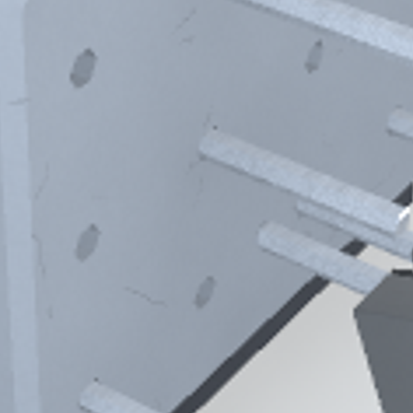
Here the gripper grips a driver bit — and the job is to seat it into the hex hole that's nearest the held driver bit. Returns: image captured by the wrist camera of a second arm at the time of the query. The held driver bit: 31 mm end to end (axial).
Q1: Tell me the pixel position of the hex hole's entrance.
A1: (204, 292)
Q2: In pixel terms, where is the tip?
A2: (262, 234)
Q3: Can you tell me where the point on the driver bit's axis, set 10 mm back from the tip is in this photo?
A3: (332, 264)
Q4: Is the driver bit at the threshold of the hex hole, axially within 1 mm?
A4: no
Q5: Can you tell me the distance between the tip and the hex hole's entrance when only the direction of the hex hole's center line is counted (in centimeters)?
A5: 0.50
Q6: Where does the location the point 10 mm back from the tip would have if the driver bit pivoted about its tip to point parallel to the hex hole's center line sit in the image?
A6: (332, 264)
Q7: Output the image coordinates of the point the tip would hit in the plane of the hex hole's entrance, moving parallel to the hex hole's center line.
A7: (228, 219)
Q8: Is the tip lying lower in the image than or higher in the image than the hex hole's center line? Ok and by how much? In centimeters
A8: 0.95 cm higher
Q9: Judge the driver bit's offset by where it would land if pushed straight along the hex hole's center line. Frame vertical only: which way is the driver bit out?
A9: Toward the top
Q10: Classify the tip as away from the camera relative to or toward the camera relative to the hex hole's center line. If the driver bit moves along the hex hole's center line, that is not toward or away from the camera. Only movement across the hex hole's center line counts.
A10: toward
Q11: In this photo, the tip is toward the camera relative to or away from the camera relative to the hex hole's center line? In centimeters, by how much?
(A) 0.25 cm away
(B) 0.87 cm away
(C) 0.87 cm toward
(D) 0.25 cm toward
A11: D
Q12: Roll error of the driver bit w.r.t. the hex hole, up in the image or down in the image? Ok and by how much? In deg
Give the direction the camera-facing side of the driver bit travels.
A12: Hard to tell from this view: somewhere between 17 degrees up and 35 degrees down. I'd look again from closer, or from another side.
